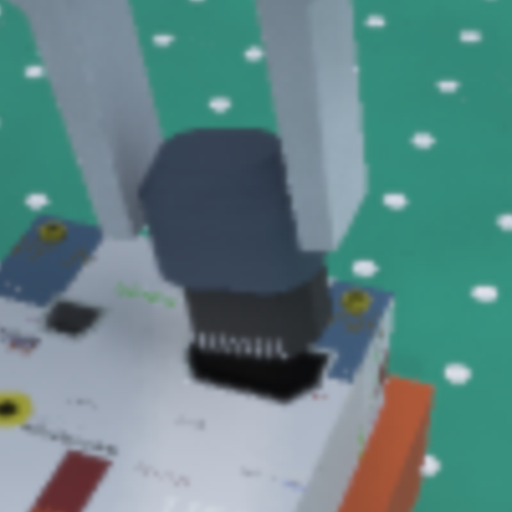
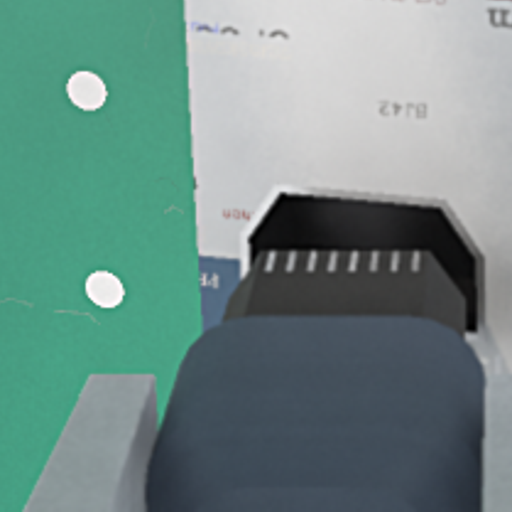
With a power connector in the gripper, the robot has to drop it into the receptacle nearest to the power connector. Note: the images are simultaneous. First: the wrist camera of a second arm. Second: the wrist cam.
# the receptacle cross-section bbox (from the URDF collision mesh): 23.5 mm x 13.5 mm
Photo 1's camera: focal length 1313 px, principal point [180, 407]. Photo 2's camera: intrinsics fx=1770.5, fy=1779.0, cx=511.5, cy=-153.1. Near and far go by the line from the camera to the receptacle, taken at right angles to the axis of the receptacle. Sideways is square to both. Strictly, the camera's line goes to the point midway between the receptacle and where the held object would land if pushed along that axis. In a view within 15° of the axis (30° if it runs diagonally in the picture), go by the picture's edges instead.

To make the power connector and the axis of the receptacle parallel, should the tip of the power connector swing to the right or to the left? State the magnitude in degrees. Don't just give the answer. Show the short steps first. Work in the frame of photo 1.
Tip at [257, 331]
30 mm back along its center line: [223, 177]
If it were straight, that would be at [258, 181]
The difference has a component of 34.9 px to the left
At about 6.61 px/mm, that's 34.9 / 6.61 = 5.3 mm
Its tail end leans asin(5.3 / 30) = 10° that way, so its tip points to the right
Final answer: left, 10 deg
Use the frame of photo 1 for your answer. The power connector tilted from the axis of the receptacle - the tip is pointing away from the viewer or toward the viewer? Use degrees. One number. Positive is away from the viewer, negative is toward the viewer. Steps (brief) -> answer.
If it were straight, the power connector would be seen about 49° from end-on
It's seen about 53° from end-on
Its tail end leans 53 - 49 = 4° away from the viewer, so its tip points toward the viewer
Final answer: -4
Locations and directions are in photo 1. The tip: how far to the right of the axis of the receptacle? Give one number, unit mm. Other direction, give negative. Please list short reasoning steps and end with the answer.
Tip at [257, 331], receptacle at [252, 364]
Gap along the axis ≈ 5.4 mm
Pushed straight in, it lands at [257, 355]
Its miss has a component of 4.5 px to the right
Scale that way ≈ 5.93 px/mm
Offset = 4.5 / 5.93 = 0.8 mm
Final answer: +0.8
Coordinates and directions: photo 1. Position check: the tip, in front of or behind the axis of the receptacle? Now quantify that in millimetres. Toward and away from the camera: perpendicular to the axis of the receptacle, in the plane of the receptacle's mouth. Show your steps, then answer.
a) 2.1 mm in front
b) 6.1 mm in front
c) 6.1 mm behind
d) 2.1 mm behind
Photo 1: tip at [257, 331], receptacle at [252, 364]
Photo 2: tip at [347, 309], receptacle at [361, 261]
Let g be the gap along the axis, d the offset away from photo 1's camera, and s the offset to the right in photo 1
s ≈ 0.8 mm
In photo 1 it looks 5.4 mm out along the axis: 0.74 g + 0.68 d = 5.4
In photo 2 it looks 1.0 mm across the axis (right is positive): 0.73 d - 0.69 s = 1.0
Solving: g = 5.3 mm, d = 2.1 mm
Final answer: d
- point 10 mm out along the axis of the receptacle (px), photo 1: [252, 319]
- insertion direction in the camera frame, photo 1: [0.04, 0.71, 0.70]
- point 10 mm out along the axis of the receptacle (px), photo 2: [332, 313]
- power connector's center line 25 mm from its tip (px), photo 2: [320, 469]
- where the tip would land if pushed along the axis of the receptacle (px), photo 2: [362, 281]
